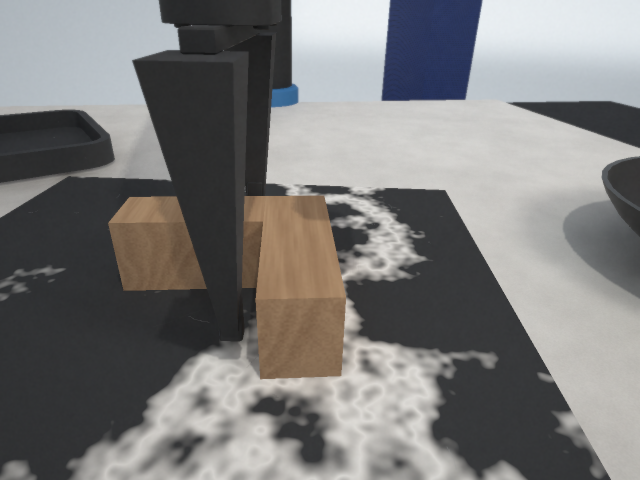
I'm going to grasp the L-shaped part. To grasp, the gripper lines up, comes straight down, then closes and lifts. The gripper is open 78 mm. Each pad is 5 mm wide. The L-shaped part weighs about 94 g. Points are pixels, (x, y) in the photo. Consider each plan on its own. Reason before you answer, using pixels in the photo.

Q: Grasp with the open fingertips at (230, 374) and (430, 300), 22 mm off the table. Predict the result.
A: Way in: clear.
The fingers overlap it by 12 mm from their tips.
They meet a corner or a slope.
That's too steep for friction to hold.
Answer: It slips out as the fingers close.

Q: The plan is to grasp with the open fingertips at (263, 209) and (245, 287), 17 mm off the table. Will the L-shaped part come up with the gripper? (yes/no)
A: Way in: clear.
The fingers overlap it by 18 mm from their tips.
Width at the pads: 29 mm
Once gripped, the pads press on it head-on.
Weight: about 94 g
Center of mass: (251, 258), 18 mm horizontally from the middle of where it's gripped
The pads can hold that.
Answer: yes
